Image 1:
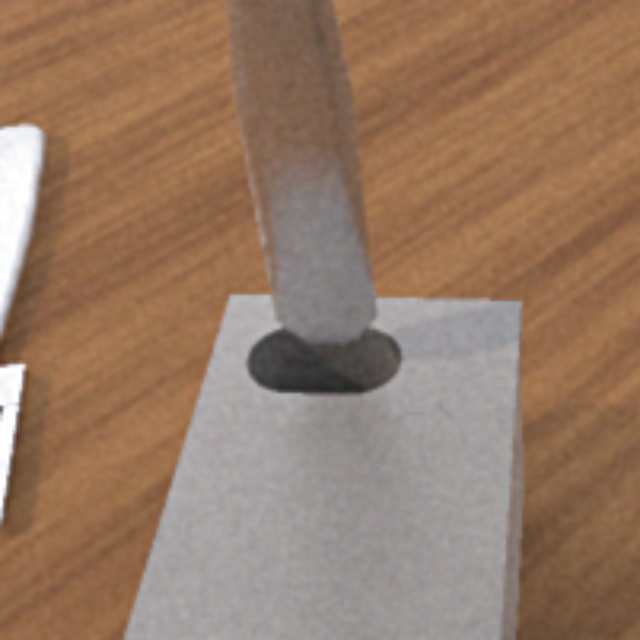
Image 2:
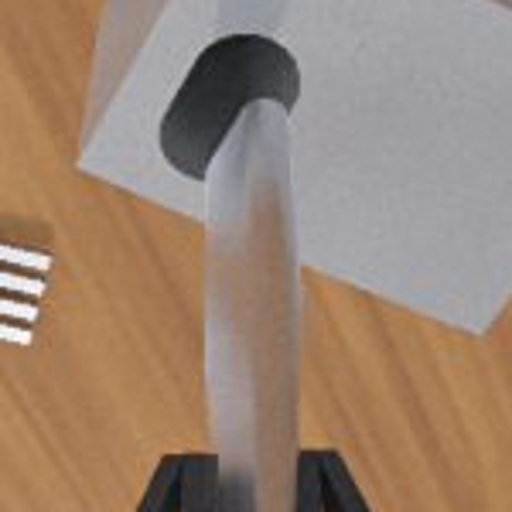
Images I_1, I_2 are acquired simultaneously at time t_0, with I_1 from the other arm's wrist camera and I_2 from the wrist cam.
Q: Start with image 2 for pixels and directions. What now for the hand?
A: It's lined up and straight, so guide it straight in.
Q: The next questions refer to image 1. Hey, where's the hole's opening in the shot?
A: (324, 359)
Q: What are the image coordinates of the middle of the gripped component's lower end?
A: (329, 335)
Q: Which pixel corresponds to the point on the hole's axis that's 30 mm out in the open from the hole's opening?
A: (297, 187)
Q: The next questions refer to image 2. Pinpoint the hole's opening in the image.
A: (229, 110)
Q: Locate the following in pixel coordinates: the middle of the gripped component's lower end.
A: (246, 129)
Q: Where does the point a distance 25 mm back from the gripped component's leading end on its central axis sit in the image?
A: (250, 250)
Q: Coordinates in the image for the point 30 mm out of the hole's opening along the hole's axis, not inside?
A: (230, 250)
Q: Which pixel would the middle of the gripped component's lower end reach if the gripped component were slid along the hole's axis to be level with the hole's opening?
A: (245, 105)
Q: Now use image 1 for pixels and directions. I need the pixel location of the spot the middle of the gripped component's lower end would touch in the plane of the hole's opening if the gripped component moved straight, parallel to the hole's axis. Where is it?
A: (333, 366)
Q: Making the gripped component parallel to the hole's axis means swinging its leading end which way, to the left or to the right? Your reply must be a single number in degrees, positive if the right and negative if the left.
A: 0
